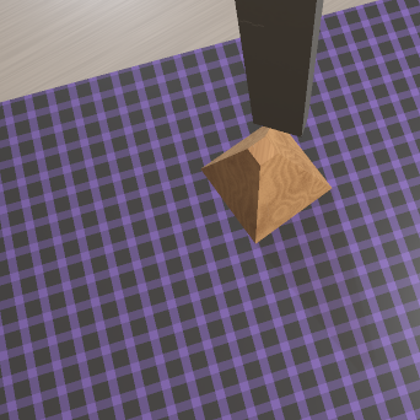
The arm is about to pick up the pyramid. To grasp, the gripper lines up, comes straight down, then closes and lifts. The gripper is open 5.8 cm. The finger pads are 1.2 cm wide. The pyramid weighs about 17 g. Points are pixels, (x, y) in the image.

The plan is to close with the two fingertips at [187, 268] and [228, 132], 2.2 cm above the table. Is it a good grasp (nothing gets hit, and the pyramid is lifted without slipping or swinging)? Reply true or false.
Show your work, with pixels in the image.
Way in: clear.
The fingers overlap it by 0.6 cm from their tips.
They only catch its edge, so the first finger pushes it aside.
Answer: false
